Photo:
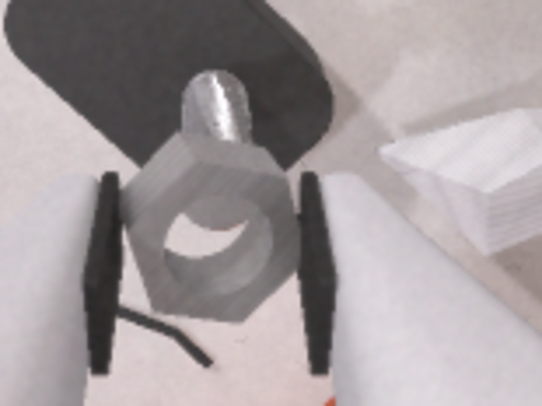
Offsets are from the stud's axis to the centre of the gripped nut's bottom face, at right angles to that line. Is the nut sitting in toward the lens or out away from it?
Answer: in
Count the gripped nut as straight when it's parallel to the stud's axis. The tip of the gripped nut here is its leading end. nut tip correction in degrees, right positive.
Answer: 12.5
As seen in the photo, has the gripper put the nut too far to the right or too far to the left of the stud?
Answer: It has put it too far to the left.
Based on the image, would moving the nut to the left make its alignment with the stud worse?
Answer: Yes
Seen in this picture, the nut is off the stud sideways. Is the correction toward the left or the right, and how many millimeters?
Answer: Toward the right, 2.2 mm
